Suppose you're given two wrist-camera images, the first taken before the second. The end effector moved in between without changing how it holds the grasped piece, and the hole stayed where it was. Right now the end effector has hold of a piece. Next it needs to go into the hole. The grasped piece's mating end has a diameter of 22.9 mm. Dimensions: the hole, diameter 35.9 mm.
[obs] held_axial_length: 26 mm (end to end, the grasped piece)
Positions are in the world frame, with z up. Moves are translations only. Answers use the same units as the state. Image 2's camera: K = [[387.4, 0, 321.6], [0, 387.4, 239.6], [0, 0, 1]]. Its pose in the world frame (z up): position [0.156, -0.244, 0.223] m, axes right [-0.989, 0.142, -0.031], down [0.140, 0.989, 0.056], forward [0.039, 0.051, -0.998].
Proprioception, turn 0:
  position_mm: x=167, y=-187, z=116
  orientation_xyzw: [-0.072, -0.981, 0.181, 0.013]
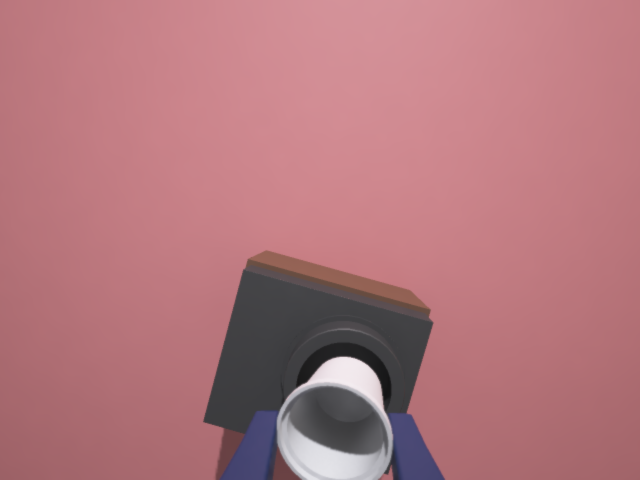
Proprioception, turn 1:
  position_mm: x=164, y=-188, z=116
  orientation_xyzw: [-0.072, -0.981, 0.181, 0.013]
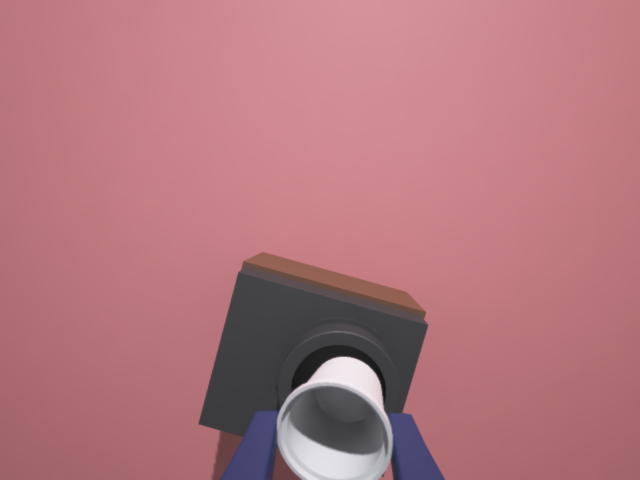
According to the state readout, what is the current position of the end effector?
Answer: x=164, y=-188, z=116
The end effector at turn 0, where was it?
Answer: x=167, y=-187, z=116
